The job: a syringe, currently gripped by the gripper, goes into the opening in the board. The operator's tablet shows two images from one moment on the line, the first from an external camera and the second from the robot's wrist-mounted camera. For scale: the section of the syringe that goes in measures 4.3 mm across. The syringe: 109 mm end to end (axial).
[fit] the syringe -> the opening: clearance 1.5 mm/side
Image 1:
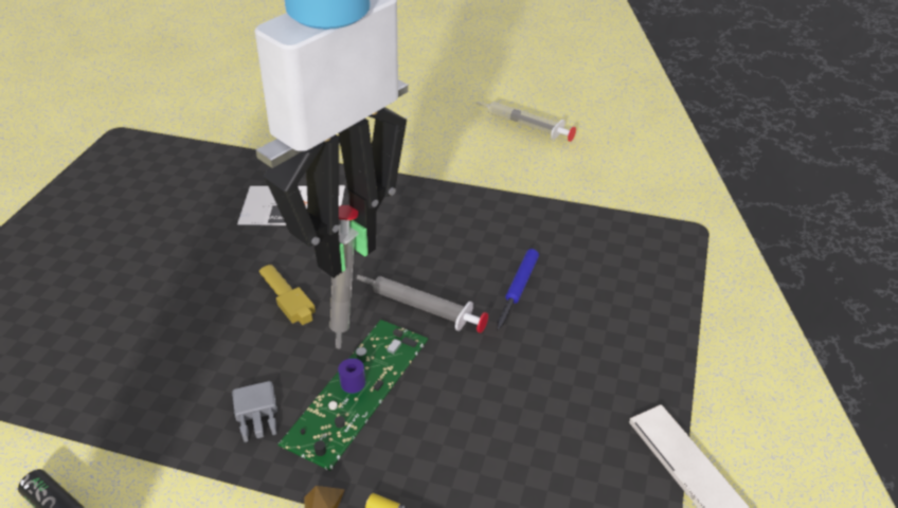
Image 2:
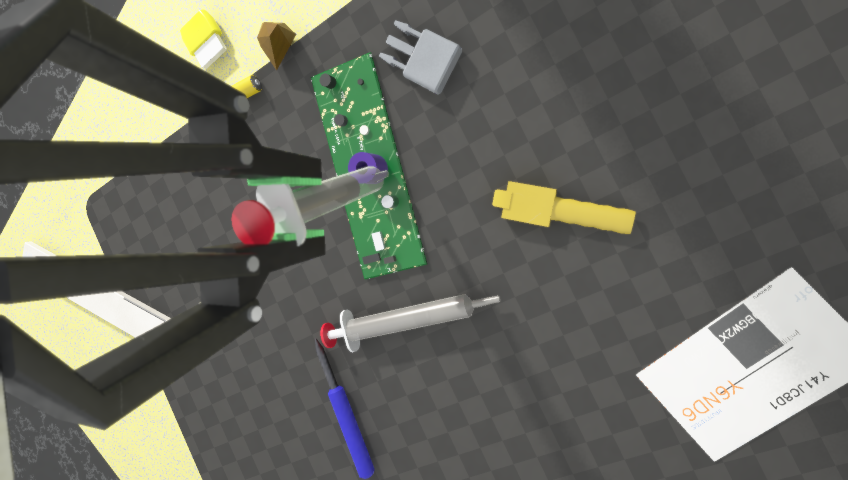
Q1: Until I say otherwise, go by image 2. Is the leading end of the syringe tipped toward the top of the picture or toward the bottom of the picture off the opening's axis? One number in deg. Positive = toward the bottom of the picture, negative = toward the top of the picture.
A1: -10.7

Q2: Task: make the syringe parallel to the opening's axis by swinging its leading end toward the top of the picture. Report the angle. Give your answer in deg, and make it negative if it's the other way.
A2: -10.7

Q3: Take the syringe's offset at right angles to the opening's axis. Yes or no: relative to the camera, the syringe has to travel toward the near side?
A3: No

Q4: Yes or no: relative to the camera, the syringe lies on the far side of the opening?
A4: No
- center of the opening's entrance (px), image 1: (350, 368)
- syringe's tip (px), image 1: (338, 346)
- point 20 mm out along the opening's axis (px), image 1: (347, 348)
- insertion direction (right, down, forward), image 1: [0.02, 0.75, 0.66]
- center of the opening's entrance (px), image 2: (362, 167)
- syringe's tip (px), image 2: (386, 173)
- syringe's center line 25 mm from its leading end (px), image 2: (365, 181)
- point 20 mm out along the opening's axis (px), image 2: (344, 165)
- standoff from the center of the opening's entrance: 6 mm
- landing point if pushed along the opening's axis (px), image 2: (390, 174)
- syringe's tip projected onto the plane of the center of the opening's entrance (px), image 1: (339, 352)

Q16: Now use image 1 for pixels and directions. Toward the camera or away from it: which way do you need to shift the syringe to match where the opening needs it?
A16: Toward

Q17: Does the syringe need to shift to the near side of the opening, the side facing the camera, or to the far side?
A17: near
